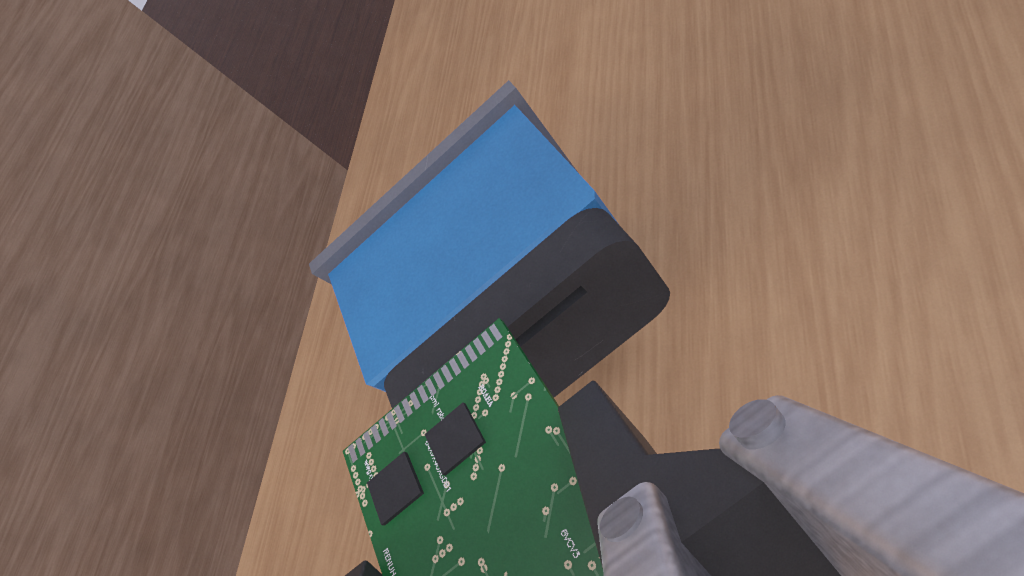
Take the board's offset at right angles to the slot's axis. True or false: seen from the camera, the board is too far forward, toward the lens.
True
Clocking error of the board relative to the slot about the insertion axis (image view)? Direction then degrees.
CW 2 deg
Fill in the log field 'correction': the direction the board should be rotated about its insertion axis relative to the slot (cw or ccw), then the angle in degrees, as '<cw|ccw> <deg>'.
ccw 2
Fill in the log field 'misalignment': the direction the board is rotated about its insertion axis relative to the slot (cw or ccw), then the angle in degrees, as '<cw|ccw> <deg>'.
cw 2
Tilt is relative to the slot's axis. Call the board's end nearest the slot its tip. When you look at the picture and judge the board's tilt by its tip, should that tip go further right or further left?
The tip should go further right.
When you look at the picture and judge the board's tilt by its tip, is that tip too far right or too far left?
The tip is too far left.
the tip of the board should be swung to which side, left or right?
right
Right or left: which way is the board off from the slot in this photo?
It's off to the left.
